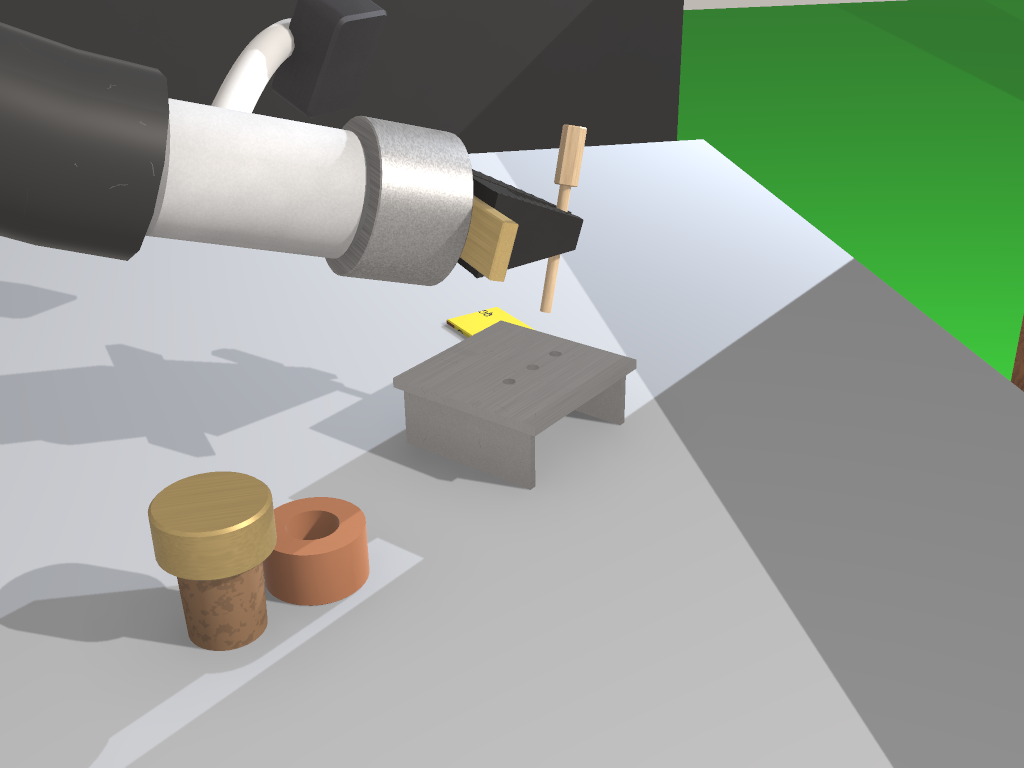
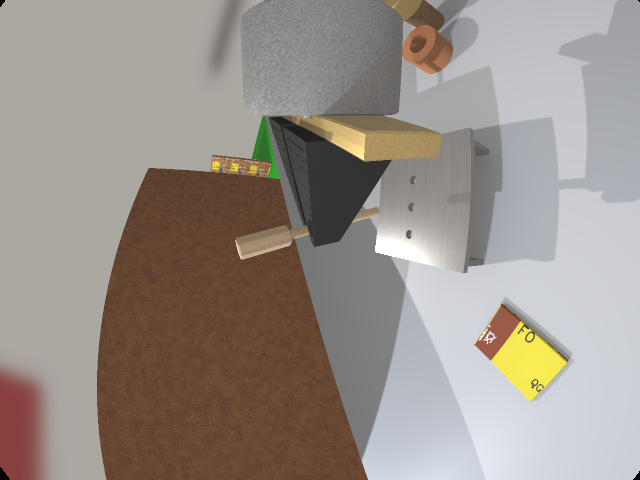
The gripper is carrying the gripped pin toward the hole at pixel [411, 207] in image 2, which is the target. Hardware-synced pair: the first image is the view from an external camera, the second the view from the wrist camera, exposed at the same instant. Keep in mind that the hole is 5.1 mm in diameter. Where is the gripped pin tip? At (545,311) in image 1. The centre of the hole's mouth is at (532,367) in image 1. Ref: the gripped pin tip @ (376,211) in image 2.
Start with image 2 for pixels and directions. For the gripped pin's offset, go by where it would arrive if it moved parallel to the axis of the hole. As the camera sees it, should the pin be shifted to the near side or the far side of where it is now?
the near side

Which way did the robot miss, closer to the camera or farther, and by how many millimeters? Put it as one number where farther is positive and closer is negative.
+2.2 mm
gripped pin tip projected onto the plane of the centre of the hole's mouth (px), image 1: (545,364)
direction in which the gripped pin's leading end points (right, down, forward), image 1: [-0.15, 0.97, 0.20]
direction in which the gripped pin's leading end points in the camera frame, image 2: [0.87, -0.26, 0.42]
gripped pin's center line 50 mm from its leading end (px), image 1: (566,182)
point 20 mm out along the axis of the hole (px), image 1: (532,320)

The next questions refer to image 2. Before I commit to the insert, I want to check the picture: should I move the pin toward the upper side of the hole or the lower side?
Move it toward the upper side in the picture.

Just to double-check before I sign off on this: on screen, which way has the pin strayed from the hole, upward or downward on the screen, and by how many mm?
Downward, 5.0 mm
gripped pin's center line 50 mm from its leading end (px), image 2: (286,235)

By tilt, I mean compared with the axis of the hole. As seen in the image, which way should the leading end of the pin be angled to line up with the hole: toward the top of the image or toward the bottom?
bottom
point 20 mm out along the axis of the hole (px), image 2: (384,202)
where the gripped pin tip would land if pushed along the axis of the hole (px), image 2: (407,215)
